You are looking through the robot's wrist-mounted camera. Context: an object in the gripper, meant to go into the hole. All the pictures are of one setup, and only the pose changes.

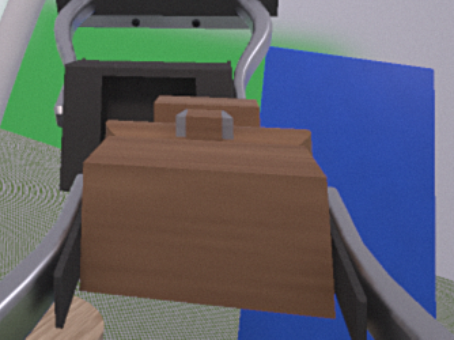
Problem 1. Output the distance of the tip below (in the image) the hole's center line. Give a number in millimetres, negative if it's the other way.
4
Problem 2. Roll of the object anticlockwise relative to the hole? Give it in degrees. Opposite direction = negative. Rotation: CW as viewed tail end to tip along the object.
0
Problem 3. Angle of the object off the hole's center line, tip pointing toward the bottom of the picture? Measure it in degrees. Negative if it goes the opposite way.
0
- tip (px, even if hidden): [207, 147]
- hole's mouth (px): [147, 127]
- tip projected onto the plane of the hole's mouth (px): [207, 141]

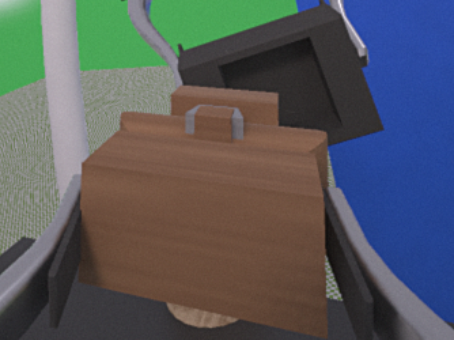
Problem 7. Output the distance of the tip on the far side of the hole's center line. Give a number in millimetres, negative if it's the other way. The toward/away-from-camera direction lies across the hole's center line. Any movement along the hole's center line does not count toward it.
3
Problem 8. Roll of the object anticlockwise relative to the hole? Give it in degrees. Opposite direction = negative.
-19
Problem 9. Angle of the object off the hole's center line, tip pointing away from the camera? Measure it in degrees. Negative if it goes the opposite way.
11
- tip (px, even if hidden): [228, 137]
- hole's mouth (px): [279, 96]
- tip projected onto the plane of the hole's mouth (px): [225, 116]
